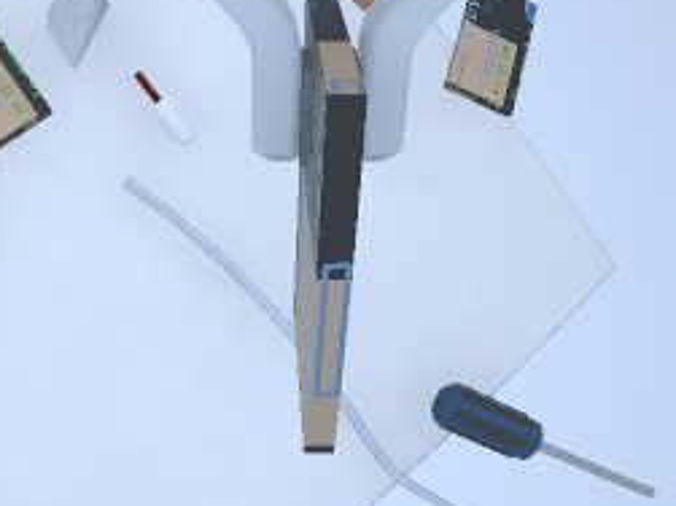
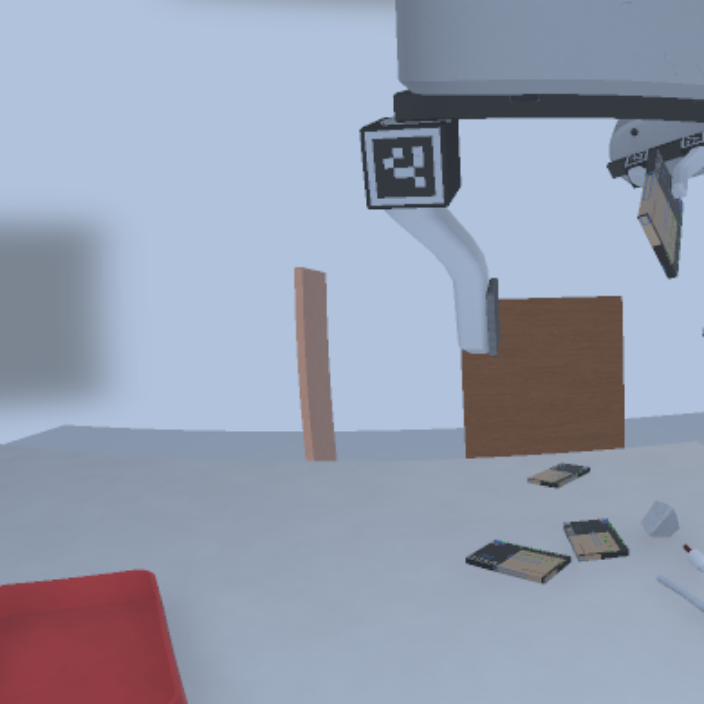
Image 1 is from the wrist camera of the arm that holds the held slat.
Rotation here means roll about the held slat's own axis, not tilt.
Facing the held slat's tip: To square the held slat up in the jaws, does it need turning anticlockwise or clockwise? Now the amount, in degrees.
0 degrees
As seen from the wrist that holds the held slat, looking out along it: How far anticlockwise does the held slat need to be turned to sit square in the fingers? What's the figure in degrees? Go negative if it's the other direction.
0
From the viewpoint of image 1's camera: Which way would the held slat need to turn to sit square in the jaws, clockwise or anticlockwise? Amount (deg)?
0 degrees
